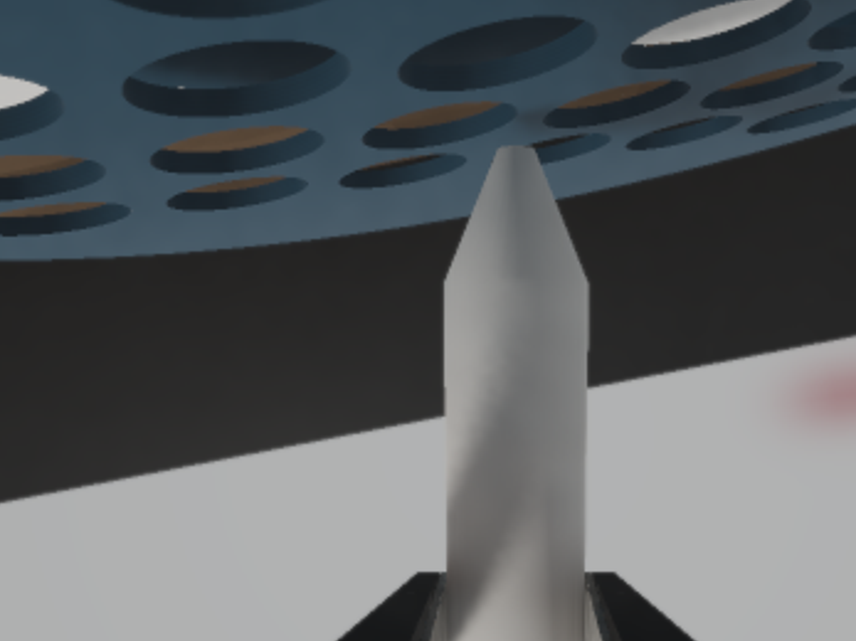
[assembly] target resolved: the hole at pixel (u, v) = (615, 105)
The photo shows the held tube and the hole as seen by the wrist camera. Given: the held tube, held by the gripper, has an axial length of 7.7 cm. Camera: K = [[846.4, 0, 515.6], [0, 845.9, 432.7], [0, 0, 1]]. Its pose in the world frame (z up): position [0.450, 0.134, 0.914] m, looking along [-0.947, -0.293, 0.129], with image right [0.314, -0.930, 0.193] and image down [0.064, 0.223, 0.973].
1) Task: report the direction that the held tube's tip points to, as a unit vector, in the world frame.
[0.07, -0.18, -0.98]
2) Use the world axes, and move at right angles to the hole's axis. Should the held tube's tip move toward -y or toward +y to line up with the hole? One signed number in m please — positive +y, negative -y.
-0.0169
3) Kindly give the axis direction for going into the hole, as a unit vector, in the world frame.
[0.00, 0.00, -1.00]
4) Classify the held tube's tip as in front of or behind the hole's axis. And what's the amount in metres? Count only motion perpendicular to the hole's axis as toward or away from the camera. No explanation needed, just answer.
in front, 0.0082 m
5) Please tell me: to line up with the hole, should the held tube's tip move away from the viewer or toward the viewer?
away
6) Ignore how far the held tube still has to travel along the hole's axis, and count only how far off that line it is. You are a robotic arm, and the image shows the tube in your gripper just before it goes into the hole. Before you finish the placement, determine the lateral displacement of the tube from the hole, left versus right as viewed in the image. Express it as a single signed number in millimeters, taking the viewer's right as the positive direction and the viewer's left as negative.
-14.9 mm
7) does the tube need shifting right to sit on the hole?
yes
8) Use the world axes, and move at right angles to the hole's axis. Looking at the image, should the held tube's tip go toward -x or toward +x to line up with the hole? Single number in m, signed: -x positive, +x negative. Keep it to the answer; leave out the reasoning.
0.0013
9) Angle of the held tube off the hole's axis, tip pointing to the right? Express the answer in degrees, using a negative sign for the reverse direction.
11.1
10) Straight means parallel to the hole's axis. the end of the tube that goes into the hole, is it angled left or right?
right
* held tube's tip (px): (515, 149)
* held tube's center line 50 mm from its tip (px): (515, 502)
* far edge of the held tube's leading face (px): (517, 152)
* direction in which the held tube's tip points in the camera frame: [0.00, -0.99, -0.14]
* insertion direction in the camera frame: [-0.19, -0.97, -0.13]
